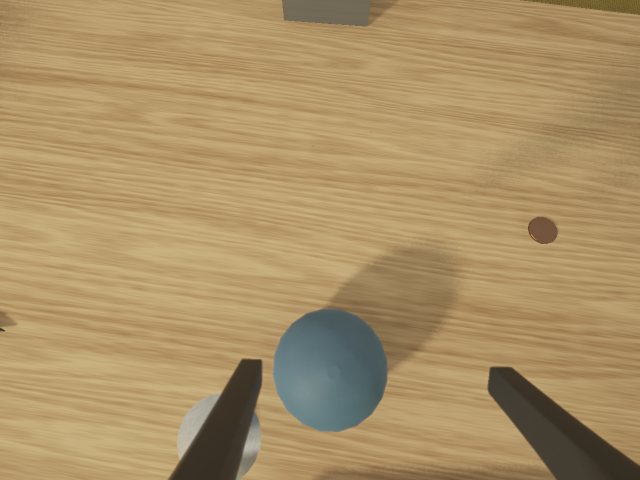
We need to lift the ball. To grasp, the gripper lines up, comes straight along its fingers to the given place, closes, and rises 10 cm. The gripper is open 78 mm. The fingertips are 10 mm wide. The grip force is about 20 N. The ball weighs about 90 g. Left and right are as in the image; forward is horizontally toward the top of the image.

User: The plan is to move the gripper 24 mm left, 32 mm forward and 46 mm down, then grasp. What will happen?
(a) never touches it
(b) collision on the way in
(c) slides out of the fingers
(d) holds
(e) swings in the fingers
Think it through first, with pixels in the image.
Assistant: Open fingertips: (231, 293) and (386, 299)
Their height above the table: 70 mm
Way in: clear.
Between the pads: nothing. They close 16 mm to the side of it.
Answer: a

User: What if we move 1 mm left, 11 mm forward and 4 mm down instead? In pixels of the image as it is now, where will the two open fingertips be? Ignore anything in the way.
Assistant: (261, 337) and (474, 344)

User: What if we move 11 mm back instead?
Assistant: (260, 405) and (493, 412)
